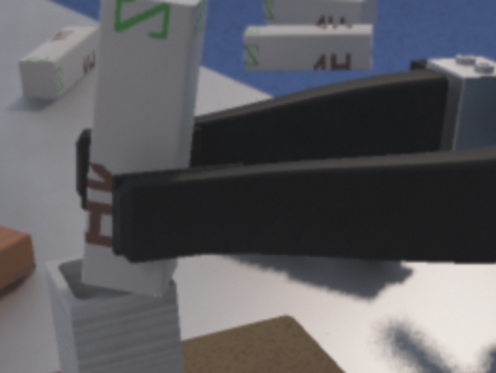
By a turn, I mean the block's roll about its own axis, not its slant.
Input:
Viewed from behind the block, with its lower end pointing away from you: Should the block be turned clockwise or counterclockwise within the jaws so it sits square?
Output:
Counterclockwise

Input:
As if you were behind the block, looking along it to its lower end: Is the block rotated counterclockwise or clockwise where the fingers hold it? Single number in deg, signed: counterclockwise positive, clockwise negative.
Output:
-30

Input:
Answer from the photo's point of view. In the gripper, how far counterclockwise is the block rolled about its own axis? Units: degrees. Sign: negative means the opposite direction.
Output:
-30

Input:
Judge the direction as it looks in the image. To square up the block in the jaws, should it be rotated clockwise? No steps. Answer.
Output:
No
